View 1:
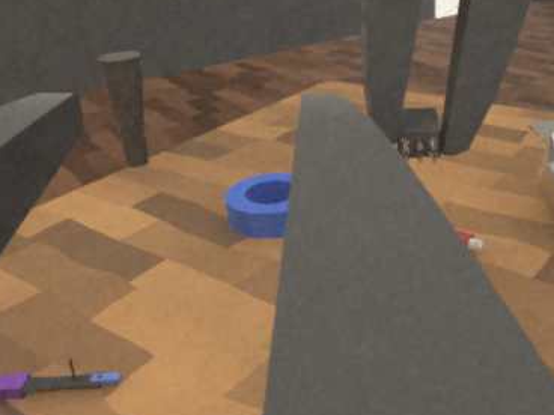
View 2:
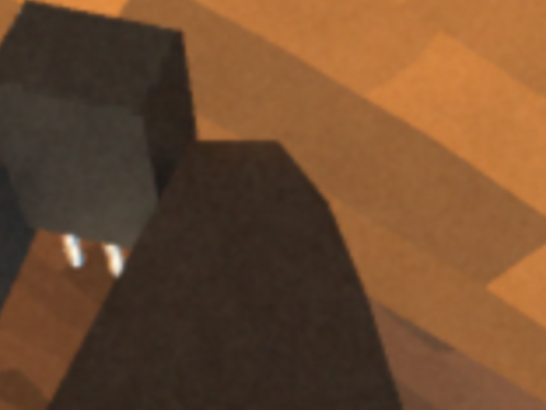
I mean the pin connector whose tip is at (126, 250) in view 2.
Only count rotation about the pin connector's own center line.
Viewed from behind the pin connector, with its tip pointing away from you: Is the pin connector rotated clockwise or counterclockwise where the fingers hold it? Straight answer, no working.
Clockwise

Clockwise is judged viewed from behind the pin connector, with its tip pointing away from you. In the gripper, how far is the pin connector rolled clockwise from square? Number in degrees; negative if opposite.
14

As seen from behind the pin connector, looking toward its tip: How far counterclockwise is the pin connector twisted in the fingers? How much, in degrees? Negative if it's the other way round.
-14

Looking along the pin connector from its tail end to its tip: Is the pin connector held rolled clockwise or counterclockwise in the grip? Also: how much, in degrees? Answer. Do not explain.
Clockwise, 14°
